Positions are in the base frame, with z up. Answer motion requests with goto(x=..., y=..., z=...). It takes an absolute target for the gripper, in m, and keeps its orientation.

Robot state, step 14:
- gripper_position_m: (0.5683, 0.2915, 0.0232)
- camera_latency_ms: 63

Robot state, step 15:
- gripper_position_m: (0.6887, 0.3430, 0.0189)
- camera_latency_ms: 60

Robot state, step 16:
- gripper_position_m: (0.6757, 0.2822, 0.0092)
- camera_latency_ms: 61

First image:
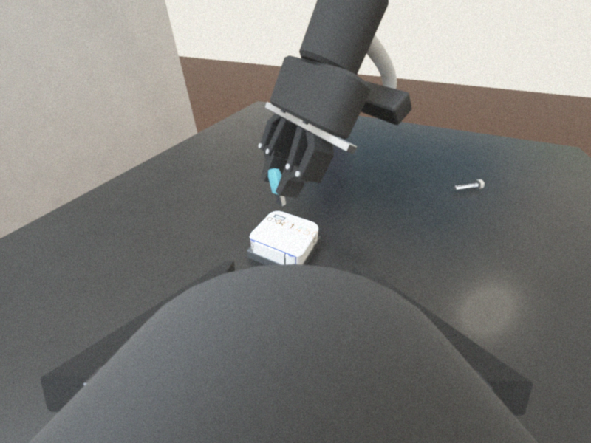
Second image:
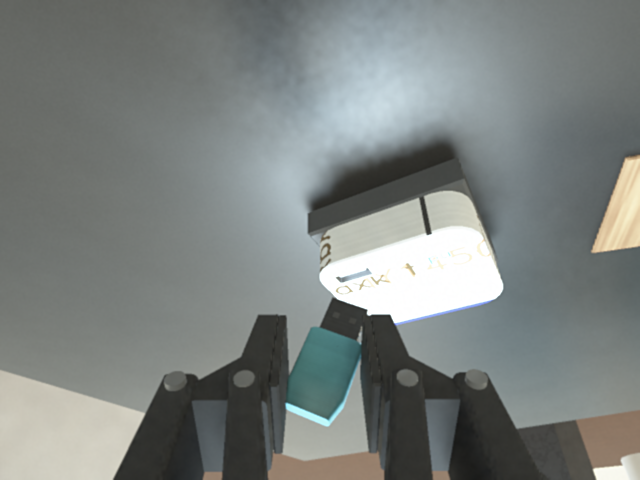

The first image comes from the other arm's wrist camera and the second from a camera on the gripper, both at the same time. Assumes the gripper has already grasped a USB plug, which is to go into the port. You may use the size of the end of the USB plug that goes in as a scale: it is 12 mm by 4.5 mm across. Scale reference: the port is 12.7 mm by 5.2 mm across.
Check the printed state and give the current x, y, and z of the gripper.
(0.6757, 0.2822, 0.0092)
